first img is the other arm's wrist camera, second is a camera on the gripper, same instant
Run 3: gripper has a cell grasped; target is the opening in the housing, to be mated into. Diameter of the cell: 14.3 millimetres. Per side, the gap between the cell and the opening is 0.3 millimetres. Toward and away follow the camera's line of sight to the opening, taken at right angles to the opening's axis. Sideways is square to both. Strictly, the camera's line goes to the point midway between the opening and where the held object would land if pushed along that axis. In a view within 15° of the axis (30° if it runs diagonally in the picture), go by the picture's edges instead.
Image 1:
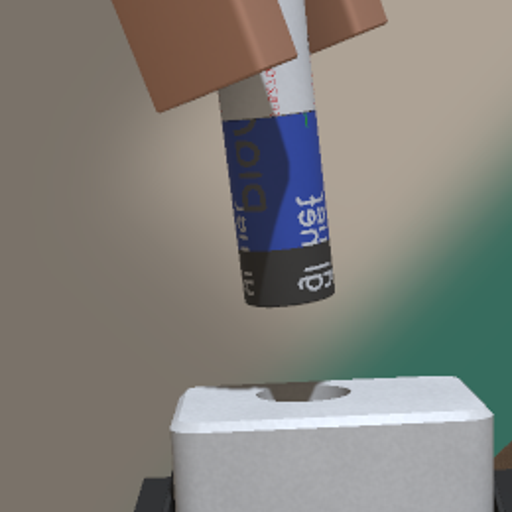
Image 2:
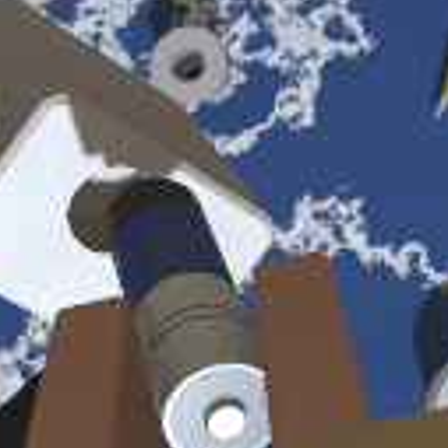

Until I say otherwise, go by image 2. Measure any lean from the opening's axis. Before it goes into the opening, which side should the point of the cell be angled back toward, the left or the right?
It should be angled back toward the left.
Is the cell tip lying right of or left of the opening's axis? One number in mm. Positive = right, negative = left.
4.0
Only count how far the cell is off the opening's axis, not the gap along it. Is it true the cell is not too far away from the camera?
Yes
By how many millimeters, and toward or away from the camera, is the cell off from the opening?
3.3 mm toward the camera.
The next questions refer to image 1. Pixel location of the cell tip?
[290, 298]
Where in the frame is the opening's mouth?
[303, 393]
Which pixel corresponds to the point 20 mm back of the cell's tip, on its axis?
[275, 169]
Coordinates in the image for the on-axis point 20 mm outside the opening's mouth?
[298, 263]
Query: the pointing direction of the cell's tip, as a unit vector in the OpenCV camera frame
[0.11, 0.94, 0.32]
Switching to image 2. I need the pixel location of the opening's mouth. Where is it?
[115, 210]
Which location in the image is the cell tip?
[153, 221]
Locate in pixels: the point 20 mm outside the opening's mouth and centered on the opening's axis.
[150, 270]
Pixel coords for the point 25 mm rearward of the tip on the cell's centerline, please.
[185, 308]
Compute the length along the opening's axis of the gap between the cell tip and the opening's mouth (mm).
14.2
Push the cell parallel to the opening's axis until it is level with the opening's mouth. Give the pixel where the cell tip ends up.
[128, 181]
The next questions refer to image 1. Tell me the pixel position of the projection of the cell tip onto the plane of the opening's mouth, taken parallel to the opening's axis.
[294, 387]
